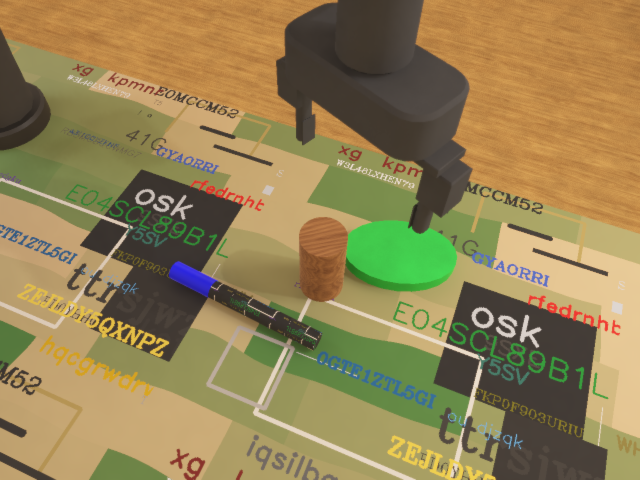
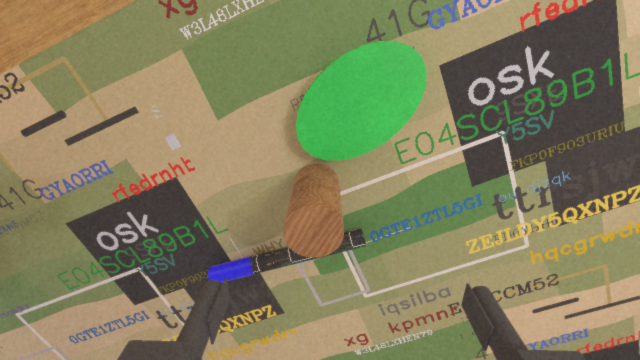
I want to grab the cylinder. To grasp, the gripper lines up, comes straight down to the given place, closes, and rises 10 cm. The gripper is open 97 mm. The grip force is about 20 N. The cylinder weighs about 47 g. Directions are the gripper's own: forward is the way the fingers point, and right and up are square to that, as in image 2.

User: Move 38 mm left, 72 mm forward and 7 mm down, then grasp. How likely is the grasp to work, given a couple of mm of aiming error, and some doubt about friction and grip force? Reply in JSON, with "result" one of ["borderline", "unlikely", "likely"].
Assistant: {"result": "borderline"}

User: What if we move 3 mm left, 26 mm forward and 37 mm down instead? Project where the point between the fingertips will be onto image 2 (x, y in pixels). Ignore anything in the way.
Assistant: [334, 310]

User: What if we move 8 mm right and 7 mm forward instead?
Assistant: [362, 280]
